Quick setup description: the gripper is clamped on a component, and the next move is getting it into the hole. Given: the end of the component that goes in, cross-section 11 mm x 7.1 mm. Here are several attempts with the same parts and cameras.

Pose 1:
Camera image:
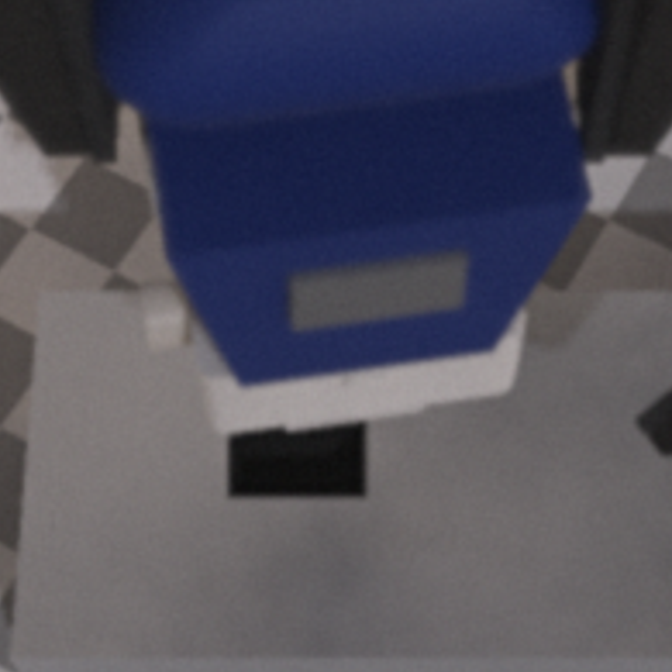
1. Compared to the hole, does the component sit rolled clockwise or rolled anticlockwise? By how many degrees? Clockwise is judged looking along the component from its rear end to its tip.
Anticlockwise, 9°
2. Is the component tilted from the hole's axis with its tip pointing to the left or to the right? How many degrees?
0°
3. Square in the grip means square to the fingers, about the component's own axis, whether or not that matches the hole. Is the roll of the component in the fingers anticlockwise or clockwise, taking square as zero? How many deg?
Anticlockwise, 9°
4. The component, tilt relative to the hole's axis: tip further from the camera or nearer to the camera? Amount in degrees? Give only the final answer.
Further, 3°
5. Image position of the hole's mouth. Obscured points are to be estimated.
(297, 455)
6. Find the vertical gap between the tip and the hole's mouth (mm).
13.1 mm

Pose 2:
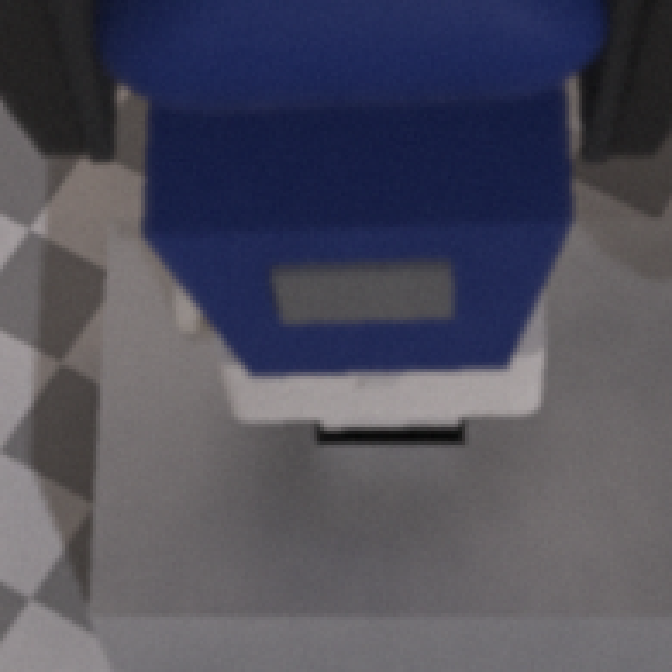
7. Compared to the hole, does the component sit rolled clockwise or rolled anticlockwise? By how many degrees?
0°
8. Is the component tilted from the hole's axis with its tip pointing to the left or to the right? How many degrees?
Right, 4°
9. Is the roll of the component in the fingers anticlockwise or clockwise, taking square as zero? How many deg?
0°
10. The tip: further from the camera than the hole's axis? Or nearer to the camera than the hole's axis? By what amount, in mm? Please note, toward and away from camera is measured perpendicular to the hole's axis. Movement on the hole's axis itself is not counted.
Further, 0.1 mm
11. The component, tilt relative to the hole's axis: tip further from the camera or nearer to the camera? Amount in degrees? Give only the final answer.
Nearer, 1°
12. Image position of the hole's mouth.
(390, 398)
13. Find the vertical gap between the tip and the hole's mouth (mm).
1.7 mm

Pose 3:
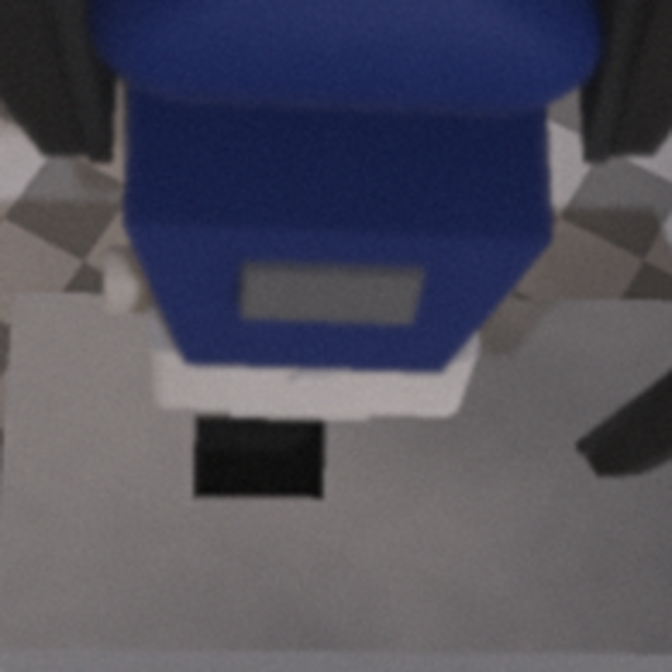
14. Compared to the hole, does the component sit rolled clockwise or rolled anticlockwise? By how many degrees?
0°
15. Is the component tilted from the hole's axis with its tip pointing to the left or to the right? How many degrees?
Left, 3°
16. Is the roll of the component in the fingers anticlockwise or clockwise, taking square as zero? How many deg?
0°
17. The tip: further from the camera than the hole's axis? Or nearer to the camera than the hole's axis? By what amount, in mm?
Nearer, 2.4 mm
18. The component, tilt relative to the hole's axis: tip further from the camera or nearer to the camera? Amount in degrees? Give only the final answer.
0°
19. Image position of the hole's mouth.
(259, 456)
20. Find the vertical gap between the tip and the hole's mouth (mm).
21.7 mm

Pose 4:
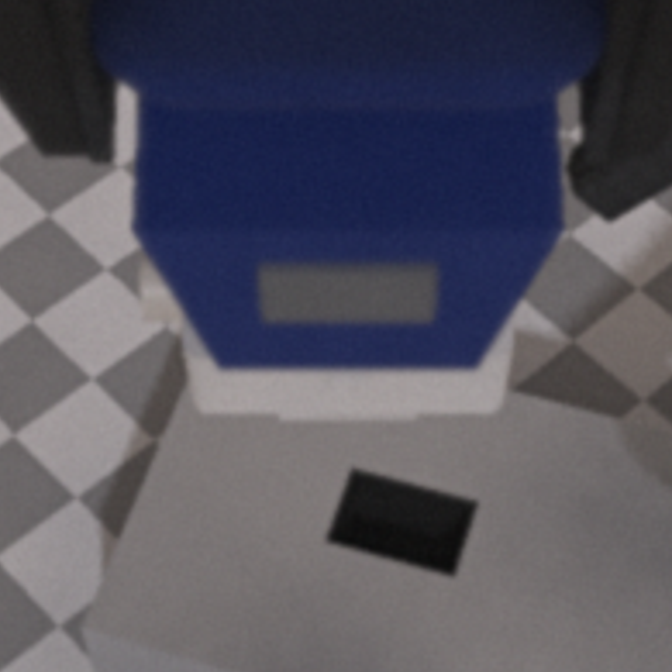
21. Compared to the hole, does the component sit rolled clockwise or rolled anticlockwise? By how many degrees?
Anticlockwise, 17°
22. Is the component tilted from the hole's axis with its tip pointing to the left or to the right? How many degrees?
0°
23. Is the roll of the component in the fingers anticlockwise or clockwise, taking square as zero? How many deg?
0°
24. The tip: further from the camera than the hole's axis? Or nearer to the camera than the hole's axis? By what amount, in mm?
Further, 1.2 mm
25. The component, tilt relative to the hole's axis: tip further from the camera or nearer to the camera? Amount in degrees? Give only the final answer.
Further, 9°
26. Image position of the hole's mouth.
(402, 521)
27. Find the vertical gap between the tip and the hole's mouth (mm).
20.2 mm

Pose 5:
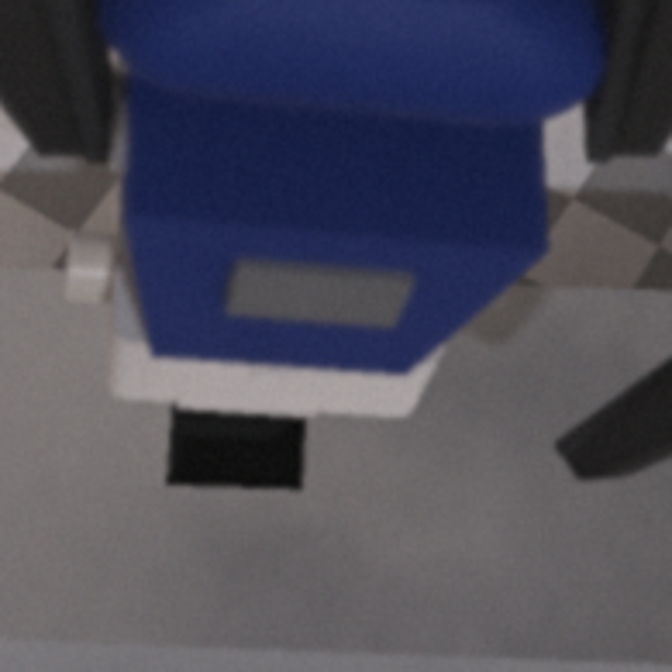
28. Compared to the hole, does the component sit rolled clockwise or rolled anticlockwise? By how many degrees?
Anticlockwise, 2°
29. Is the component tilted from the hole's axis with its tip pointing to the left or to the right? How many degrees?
Left, 10°
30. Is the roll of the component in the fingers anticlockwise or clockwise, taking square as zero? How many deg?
0°
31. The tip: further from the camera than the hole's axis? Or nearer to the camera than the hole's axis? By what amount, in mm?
Nearer, 0.4 mm
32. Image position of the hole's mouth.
(237, 444)
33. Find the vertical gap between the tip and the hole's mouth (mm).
15.4 mm

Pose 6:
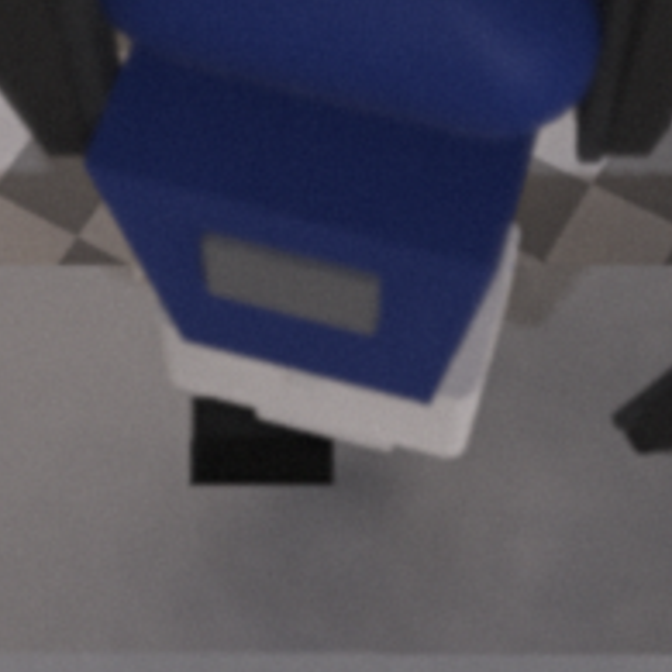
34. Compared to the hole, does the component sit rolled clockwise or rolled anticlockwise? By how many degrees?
Clockwise, 16°
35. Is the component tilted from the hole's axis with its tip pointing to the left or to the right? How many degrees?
Left, 1°
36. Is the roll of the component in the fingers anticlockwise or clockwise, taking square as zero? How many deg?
Clockwise, 16°
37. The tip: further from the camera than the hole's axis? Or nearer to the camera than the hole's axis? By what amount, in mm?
Further, 0.2 mm
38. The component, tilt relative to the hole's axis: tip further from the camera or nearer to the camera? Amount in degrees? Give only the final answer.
Nearer, 2°
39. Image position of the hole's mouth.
(262, 440)
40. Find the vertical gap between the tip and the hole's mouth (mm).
7.1 mm
